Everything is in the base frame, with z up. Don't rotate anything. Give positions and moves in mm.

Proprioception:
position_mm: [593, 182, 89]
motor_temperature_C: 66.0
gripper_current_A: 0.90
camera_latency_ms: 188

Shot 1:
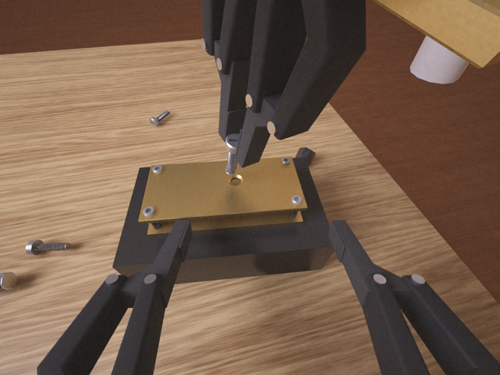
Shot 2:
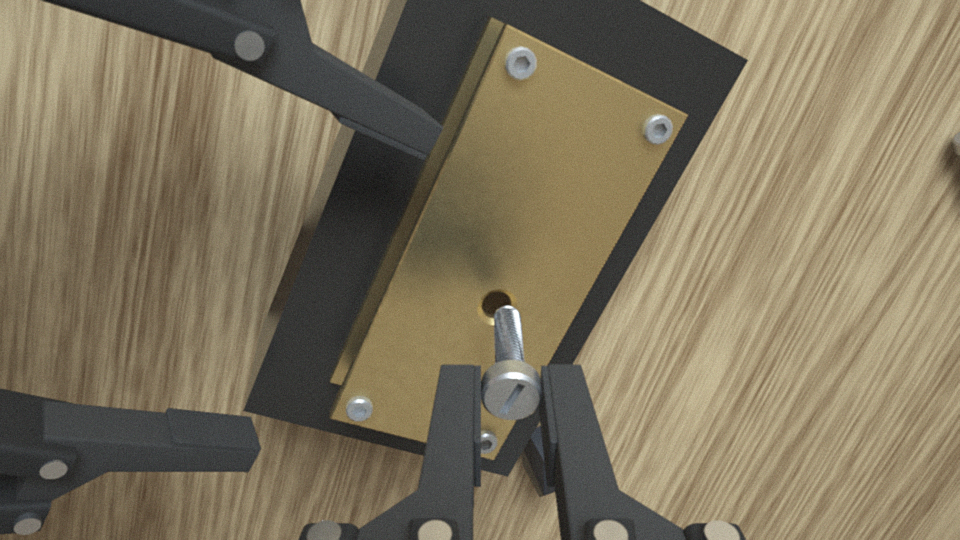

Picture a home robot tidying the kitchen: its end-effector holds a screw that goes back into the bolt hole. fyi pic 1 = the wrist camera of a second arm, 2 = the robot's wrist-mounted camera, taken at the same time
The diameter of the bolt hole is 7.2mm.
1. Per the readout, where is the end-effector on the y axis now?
182
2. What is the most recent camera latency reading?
188 ms
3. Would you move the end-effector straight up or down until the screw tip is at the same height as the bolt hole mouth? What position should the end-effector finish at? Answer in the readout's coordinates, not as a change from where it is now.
[593, 182, 79]
